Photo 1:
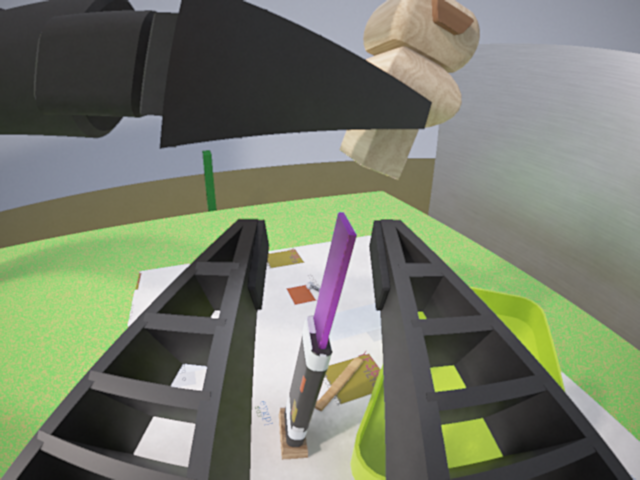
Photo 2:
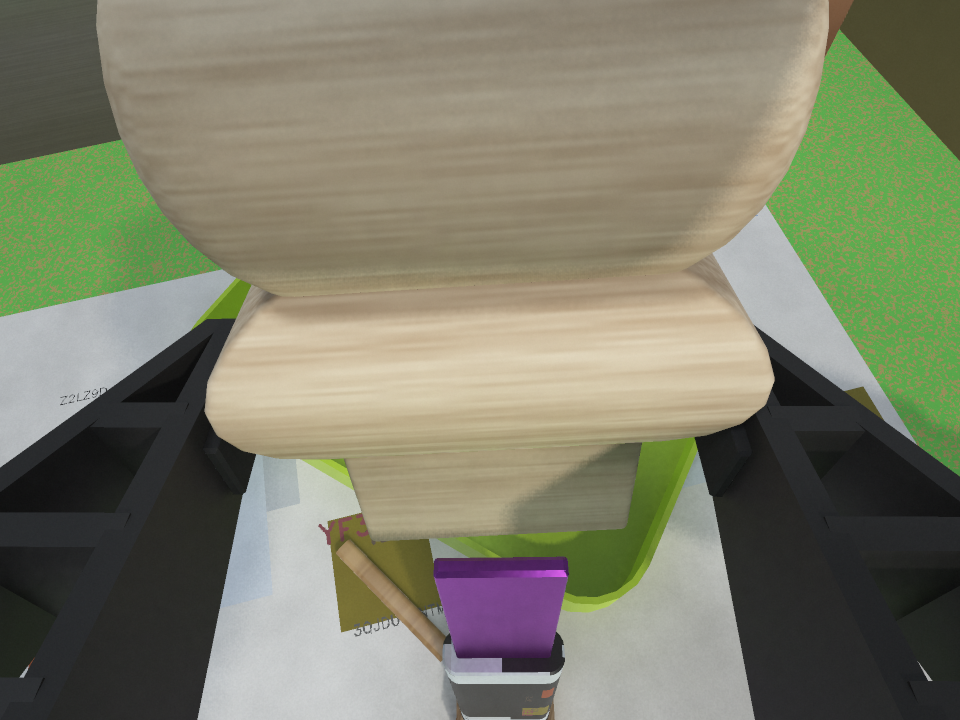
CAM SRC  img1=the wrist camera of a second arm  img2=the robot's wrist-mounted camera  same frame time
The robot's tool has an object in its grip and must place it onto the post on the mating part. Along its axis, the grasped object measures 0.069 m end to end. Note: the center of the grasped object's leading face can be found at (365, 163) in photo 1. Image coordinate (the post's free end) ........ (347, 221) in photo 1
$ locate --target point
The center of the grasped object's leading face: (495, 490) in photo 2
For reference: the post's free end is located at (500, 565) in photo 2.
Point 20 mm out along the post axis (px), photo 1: (358, 173)
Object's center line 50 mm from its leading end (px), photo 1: (412, 46)
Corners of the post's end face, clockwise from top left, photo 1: (339, 211), (344, 212), (356, 232), (350, 231)
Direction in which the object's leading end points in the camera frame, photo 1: [-0.34, 0.87, 0.34]
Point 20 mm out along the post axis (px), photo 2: (499, 516)
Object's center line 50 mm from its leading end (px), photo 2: (471, 144)
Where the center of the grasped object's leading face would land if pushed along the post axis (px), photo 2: (498, 554)
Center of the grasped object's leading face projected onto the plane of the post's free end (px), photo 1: (351, 221)

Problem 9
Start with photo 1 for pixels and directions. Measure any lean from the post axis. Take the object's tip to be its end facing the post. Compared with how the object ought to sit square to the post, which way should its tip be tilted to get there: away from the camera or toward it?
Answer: Away from the camera

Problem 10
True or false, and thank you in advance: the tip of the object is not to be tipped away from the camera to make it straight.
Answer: False

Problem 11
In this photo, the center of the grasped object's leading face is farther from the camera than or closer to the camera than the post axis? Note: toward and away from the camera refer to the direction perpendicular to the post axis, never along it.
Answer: Farther

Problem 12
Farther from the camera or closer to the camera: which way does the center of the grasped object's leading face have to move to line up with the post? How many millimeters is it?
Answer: Closer, 0.9 mm

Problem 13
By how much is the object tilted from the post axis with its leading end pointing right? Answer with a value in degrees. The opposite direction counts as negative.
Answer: -8.4

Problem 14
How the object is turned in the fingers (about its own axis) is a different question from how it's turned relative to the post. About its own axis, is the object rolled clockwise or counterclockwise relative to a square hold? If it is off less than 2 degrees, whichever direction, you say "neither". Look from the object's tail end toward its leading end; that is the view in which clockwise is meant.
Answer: neither

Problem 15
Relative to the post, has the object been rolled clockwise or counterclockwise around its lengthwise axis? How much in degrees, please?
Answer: Counterclockwise, 1.7 degrees

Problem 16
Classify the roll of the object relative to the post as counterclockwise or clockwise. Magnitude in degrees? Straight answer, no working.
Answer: Counterclockwise, 1.7 degrees

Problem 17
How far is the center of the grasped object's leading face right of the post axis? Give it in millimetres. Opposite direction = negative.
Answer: 1.7

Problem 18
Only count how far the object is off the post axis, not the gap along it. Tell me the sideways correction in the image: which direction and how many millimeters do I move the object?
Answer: Left, 1.7 mm

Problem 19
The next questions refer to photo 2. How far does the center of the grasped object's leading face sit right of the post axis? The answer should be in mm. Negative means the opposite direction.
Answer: -0.3

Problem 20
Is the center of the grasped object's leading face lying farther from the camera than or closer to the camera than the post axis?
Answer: Farther

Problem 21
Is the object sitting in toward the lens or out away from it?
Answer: out
